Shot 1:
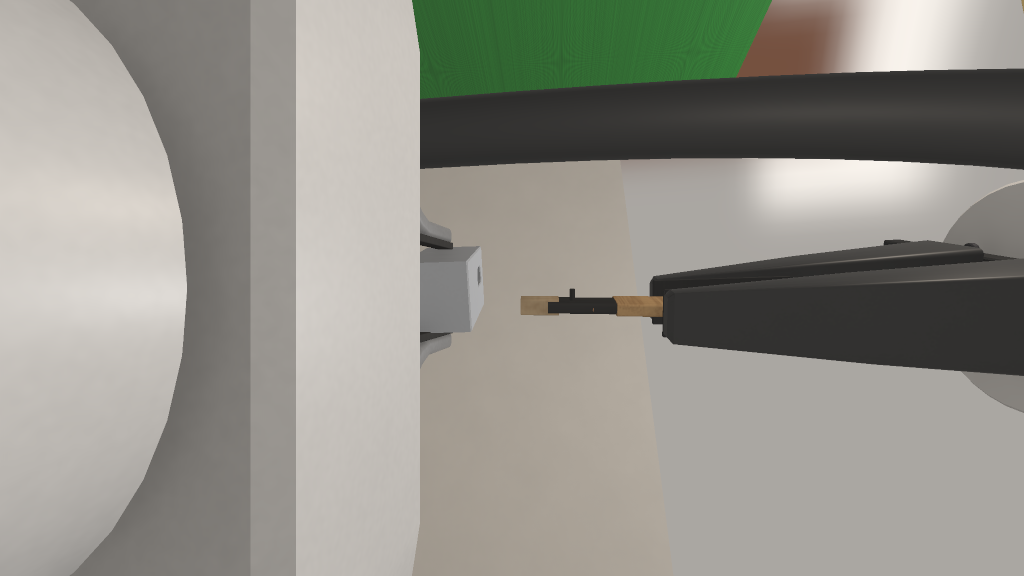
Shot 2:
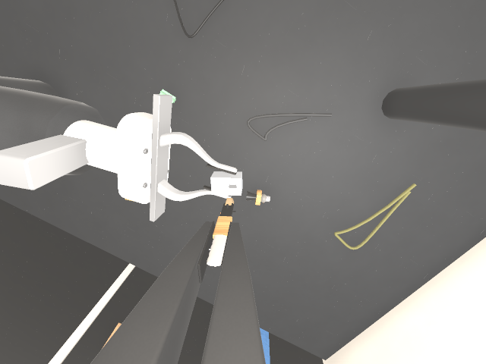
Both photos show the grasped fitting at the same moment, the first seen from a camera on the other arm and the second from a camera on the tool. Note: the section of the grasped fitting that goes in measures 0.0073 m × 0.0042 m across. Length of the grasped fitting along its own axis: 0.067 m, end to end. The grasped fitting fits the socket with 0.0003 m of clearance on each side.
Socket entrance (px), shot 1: (479, 275)
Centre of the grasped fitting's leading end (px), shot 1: (520, 304)
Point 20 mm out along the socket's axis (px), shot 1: (551, 273)
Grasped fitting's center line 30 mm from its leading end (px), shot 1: (629, 306)
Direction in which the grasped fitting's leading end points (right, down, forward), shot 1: [-1.00, -0.01, 0.06]
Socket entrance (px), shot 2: (232, 185)
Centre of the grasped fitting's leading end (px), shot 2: (229, 200)
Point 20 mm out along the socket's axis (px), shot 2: (229, 196)
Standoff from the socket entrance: 11.3 mm
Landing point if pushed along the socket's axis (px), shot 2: (231, 193)
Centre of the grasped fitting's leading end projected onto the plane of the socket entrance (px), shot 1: (480, 305)
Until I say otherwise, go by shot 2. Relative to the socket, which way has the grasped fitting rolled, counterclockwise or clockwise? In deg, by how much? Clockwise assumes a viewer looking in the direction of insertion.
Hard to tell from this view: probably between 25° clockwise and 4° counterclockwise. I'd look again from closer, or from another side.
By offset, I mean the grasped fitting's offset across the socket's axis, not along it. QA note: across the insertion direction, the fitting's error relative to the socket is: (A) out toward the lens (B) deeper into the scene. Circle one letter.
B
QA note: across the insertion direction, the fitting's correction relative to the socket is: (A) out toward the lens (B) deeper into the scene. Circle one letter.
A
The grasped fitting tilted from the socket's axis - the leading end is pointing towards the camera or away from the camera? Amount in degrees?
Towards, 2°
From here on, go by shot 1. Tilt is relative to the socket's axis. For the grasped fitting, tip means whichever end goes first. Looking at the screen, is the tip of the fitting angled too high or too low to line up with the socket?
Too high
